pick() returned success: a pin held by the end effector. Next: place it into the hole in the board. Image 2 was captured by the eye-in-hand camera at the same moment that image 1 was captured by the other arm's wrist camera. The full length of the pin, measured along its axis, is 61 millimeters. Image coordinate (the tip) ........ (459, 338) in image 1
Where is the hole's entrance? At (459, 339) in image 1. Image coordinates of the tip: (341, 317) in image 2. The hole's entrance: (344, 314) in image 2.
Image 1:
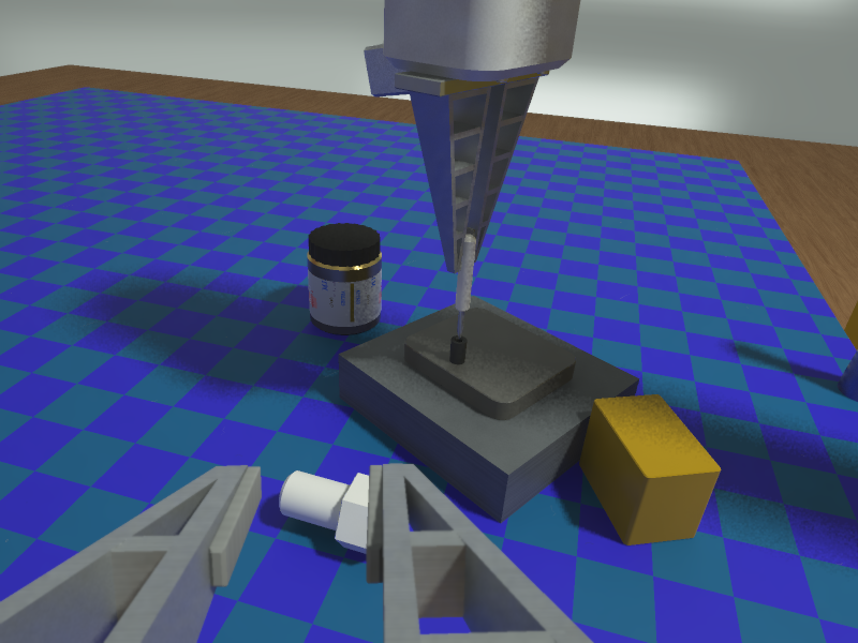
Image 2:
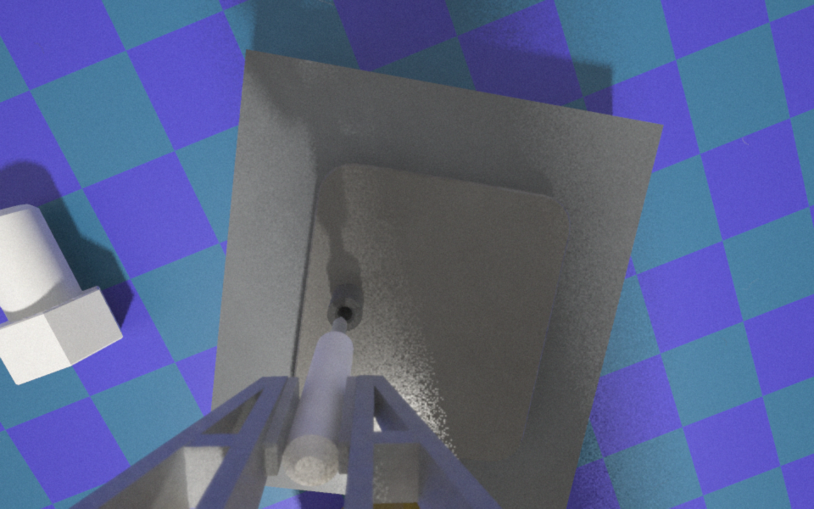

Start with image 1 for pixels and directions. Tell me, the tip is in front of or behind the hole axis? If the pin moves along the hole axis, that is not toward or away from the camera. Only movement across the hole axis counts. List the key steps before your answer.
Image 1: tip at (459, 338), hole at (459, 339)
Image 2: tip at (341, 317), hole at (344, 314)
Let g be the gap along the axis, d the offset away from image 1's camera, and s the offset to the right in image 1
s ≈ 0.0 mm
In image 1 it looks 0.4 mm out along the axis: 0.85 g + 0.53 d = 0.4
In image 2 it looks 1.0 mm out along the axis: 0.32 g - 0.65 d + 0.69 s = 1.0
Solving: g = 1.1 mm, d = -1.0 mm
Final answer: In front
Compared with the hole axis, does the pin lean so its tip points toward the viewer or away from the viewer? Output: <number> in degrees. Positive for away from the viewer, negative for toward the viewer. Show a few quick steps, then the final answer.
If it were straight, the pin would be seen about 58° from end-on
It's seen about 58° from end-on
Its back end leans 58 - 58 = 0°
Final answer: 0
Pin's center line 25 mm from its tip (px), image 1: (462, 299)
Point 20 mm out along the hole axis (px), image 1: (462, 308)
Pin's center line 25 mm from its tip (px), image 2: (332, 358)
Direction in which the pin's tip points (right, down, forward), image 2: [-0.06, -0.20, 0.98]
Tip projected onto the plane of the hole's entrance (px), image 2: (341, 316)
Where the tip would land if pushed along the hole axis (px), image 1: (459, 340)
